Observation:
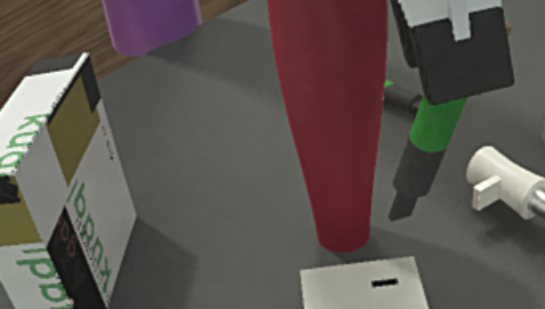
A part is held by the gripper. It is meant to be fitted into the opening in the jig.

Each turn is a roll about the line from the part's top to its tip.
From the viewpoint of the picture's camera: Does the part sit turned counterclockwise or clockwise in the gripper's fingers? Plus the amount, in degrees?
26.8 degrees counterclockwise
